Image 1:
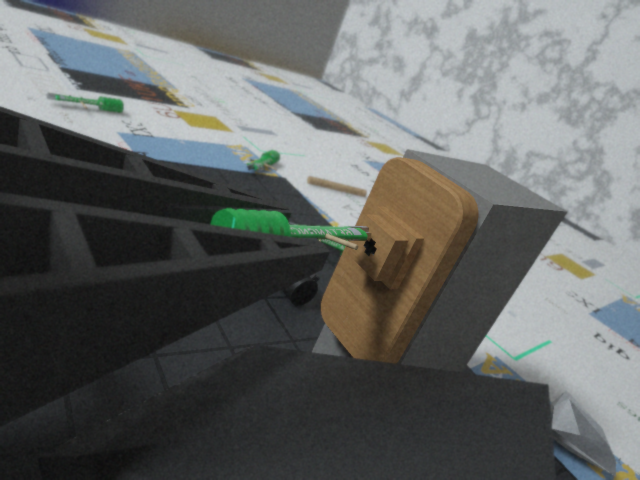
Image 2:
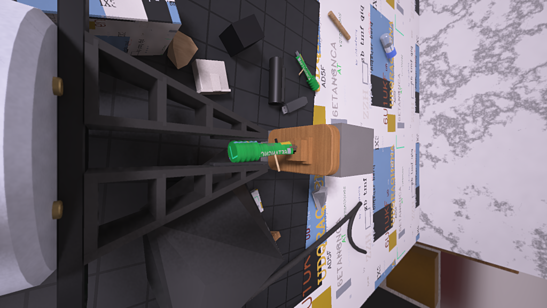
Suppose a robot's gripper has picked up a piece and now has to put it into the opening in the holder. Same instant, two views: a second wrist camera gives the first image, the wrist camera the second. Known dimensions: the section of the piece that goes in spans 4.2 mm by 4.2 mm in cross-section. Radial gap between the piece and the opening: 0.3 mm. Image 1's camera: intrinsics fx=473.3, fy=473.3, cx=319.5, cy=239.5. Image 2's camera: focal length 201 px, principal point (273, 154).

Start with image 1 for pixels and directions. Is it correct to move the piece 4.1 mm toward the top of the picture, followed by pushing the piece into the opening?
Not yet. That move goes the wrong way. Tilt the piece's back end 5° away from the viewer, pivoting on its tip. Twist it 18° clockwise, as seen from its back end. Move the piece 4.1 mm toward the bottom of the picture. Then guide it straight in.
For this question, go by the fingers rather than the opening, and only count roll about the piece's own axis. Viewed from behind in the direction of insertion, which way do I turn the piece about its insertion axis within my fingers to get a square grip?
Clockwise
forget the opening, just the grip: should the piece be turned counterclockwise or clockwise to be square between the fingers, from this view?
clockwise
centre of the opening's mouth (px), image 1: (370, 247)
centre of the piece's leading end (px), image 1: (366, 233)
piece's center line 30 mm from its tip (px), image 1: (290, 232)
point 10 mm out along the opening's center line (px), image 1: (345, 247)
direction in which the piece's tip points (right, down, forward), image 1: [0.71, 0.00, 0.71]
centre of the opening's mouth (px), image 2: (293, 150)
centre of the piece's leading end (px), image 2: (295, 147)
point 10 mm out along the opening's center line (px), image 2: (283, 150)
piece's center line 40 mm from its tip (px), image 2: (247, 150)
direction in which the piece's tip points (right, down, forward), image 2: [0.73, -0.07, 0.68]
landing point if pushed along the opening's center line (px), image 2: (297, 147)
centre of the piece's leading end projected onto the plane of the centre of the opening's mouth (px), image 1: (370, 233)
